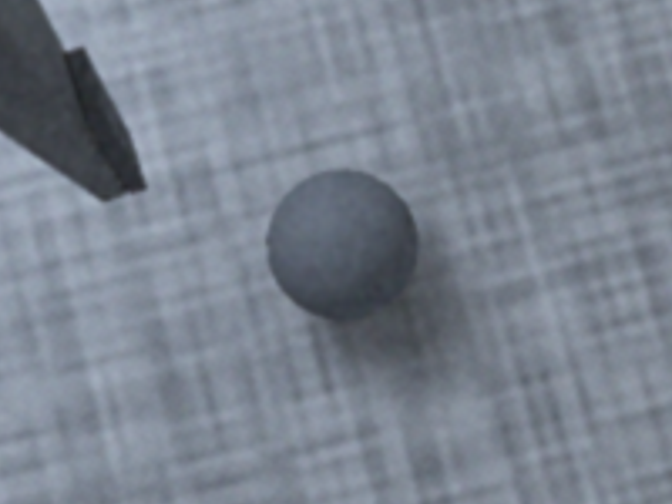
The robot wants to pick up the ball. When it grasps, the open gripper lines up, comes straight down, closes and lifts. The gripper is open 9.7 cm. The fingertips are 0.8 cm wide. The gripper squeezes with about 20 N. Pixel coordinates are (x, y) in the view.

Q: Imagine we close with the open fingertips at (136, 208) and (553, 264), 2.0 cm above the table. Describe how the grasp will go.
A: It's held firmly, and lifts cleanly.
